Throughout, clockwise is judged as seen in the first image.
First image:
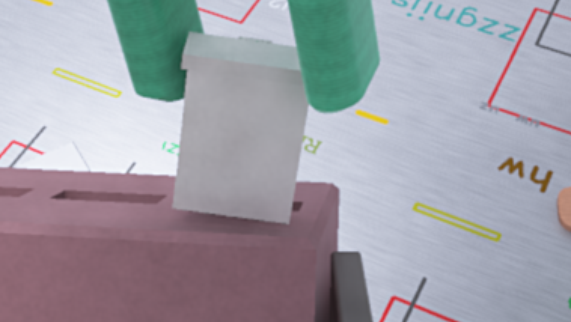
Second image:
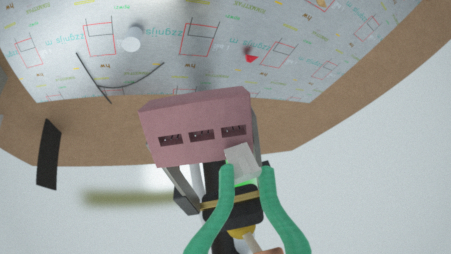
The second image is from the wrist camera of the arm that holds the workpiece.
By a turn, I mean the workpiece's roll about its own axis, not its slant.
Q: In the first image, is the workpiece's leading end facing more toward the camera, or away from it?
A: away

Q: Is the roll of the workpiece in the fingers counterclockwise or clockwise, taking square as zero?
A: counterclockwise

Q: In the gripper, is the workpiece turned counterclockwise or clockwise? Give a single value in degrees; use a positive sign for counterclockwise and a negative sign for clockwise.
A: 20.1
